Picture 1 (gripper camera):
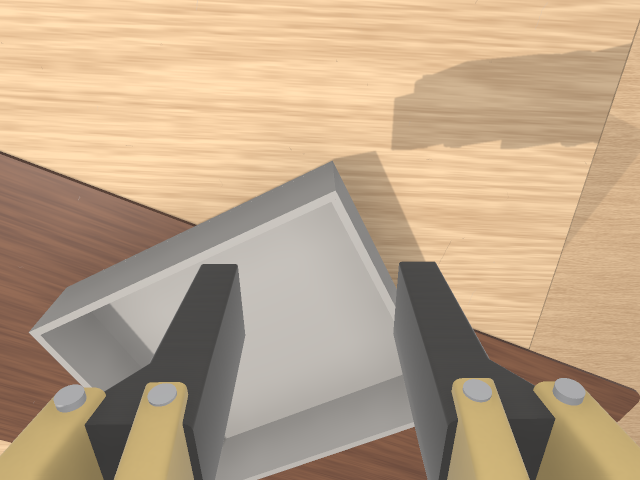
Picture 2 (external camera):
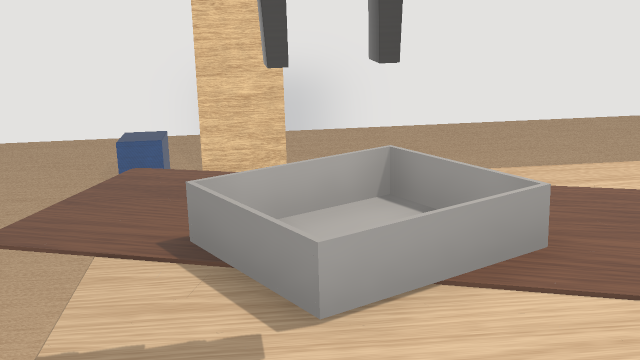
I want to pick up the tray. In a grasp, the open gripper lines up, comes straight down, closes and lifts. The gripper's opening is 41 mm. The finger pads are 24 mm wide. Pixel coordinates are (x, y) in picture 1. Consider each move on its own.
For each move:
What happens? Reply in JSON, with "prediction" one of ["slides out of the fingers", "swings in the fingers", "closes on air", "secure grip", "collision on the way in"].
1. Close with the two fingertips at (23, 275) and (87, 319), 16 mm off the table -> {"prediction": "collision on the way in"}
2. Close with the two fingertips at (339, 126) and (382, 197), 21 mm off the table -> {"prediction": "closes on air"}
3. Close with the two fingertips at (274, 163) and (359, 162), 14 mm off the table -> {"prediction": "slides out of the fingers"}
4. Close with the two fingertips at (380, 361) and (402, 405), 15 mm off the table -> {"prediction": "secure grip"}
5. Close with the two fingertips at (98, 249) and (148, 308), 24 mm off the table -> {"prediction": "secure grip"}
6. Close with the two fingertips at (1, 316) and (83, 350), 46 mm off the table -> {"prediction": "closes on air"}
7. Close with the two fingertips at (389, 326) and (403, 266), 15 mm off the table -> {"prediction": "collision on the way in"}
